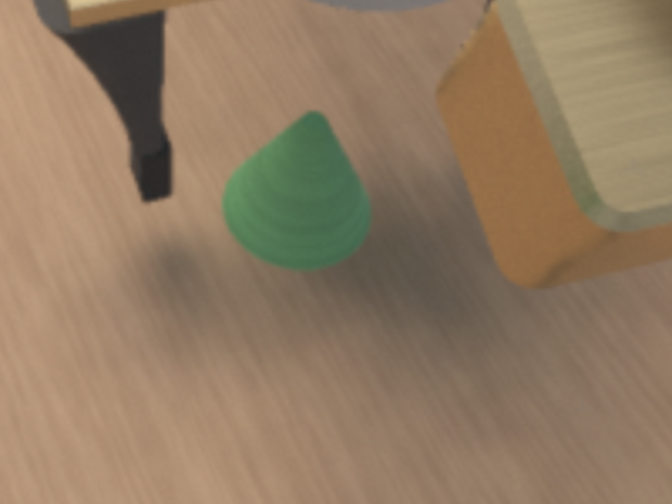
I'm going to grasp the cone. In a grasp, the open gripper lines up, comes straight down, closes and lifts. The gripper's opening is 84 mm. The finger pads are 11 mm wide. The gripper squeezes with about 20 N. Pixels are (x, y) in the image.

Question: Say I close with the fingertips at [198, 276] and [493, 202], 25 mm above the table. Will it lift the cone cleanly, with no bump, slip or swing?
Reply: No
